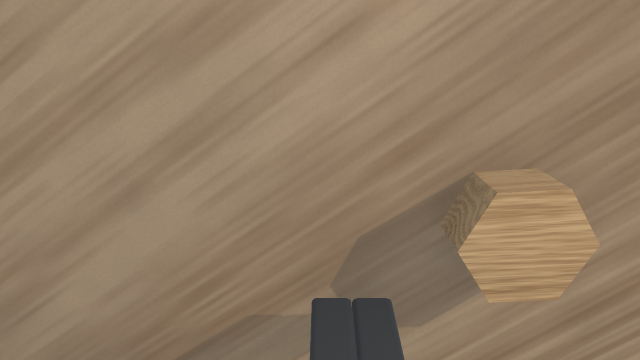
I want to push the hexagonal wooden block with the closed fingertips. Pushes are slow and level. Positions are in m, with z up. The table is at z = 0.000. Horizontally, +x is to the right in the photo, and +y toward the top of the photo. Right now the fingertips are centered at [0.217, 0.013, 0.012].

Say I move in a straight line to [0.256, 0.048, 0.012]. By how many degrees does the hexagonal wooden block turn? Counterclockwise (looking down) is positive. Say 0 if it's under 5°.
-38
